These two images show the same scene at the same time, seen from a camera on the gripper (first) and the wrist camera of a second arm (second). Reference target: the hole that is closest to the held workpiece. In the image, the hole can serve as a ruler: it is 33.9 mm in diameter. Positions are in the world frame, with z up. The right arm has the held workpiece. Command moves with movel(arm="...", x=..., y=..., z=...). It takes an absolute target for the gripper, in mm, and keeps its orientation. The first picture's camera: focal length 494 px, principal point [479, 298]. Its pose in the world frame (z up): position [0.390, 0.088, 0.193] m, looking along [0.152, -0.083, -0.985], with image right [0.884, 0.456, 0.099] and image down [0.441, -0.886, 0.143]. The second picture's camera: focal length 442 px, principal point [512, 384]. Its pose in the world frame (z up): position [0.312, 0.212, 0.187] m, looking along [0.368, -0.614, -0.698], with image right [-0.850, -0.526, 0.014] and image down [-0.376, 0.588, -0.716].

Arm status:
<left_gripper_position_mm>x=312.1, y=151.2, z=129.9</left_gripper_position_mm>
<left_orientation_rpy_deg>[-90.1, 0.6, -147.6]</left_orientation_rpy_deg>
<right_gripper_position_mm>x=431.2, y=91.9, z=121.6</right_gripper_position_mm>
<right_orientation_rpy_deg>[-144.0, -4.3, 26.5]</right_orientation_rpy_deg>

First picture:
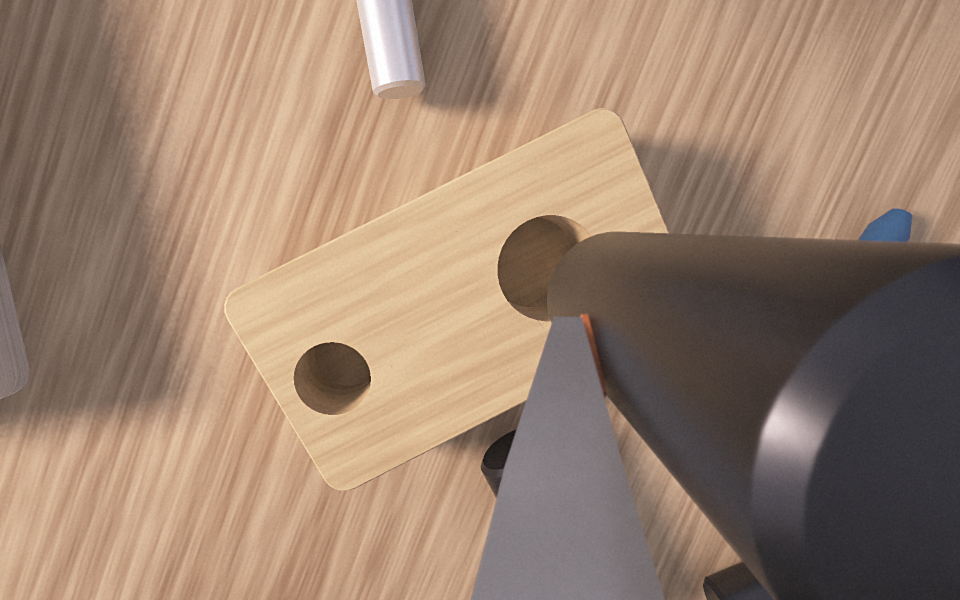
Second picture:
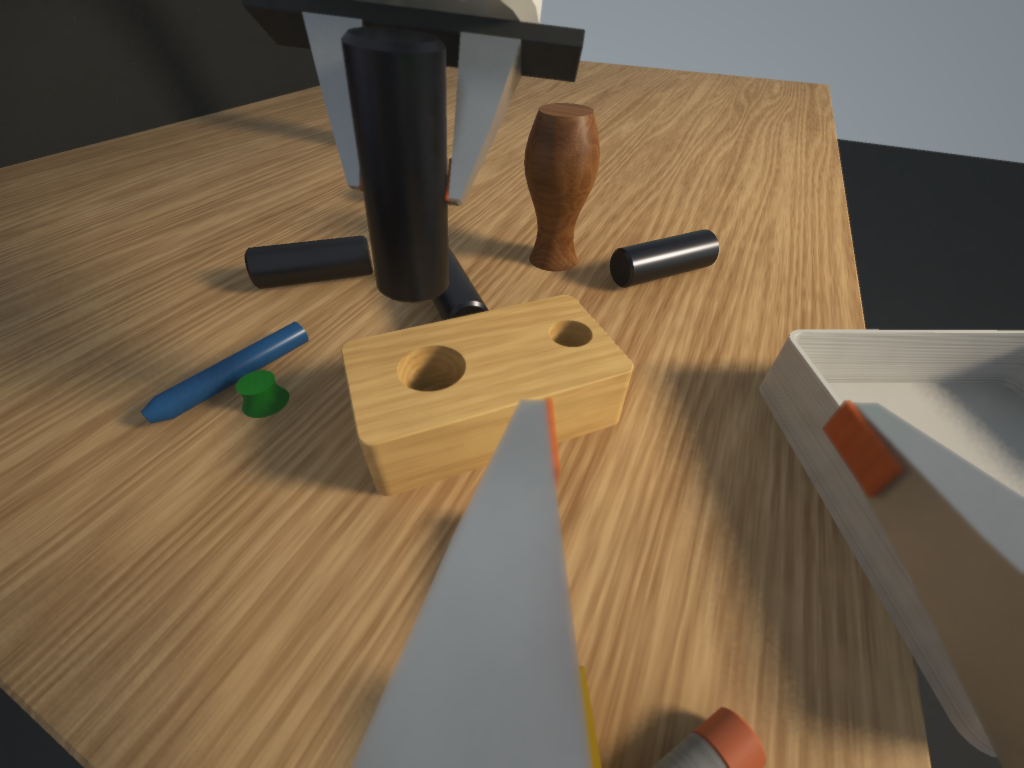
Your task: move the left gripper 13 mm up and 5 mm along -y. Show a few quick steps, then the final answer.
Now at x=312.1, y=151.2, z=129.9
Move by x=0.0, y=-5.0, z=13.0
x: 312.1 + 0.0 = 312.1
y: 151.2 - 5.0 = 146.2
z: 129.9 + 13.0 = 142.9
=> movel(arm="left", x=312.1, y=146.2, z=142.9)

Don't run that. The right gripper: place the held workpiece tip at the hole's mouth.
movel(arm="right", x=426.8, y=92.8, z=77.5)
